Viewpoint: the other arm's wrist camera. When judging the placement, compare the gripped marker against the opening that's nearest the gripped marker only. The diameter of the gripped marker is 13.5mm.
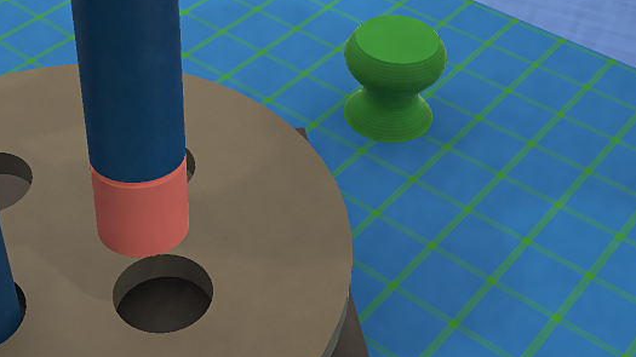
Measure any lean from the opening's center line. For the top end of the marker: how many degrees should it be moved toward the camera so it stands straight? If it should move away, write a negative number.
+6°
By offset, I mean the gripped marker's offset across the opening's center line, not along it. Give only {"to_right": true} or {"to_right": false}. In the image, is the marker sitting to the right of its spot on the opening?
{"to_right": false}
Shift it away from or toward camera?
Toward
